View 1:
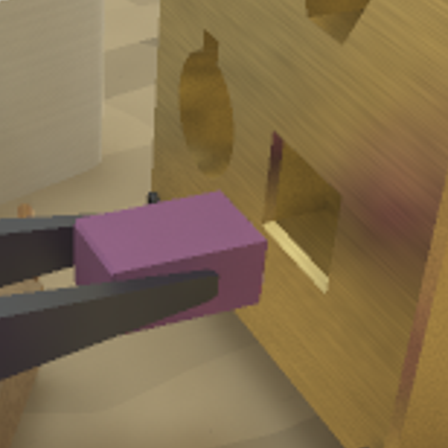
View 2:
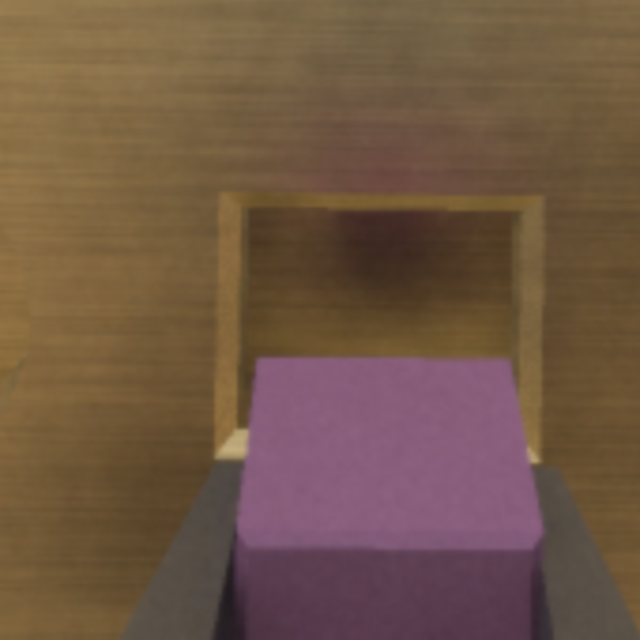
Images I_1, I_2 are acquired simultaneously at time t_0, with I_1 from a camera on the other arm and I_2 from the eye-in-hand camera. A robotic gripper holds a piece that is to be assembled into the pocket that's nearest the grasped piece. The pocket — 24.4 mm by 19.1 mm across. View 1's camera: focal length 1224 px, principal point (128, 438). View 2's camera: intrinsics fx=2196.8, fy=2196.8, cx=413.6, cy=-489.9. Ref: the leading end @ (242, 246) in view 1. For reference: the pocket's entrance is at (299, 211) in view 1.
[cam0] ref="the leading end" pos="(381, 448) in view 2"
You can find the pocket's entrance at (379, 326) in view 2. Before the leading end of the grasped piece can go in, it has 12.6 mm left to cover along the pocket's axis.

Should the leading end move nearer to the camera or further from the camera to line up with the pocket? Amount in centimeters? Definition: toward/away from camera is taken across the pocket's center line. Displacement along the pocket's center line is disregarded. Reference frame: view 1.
Nearer, 0.29 cm
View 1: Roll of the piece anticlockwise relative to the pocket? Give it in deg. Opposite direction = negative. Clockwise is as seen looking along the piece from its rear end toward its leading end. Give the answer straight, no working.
0.0
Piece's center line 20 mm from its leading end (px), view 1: (153, 265)
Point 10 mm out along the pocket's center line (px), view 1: (255, 220)
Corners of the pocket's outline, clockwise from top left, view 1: (276, 141), (336, 199), (322, 282), (266, 222)
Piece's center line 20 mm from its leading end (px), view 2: (385, 560)
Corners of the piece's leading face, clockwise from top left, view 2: (268, 363), (498, 365), (495, 532), (264, 530)
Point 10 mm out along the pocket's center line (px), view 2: (379, 370)
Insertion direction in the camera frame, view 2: [-0.01, 0.02, 1.00]
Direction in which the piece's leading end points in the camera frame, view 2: [-0.03, 0.03, 1.00]
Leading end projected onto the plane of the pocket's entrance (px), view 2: (381, 388)
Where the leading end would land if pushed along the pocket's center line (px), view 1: (296, 234)
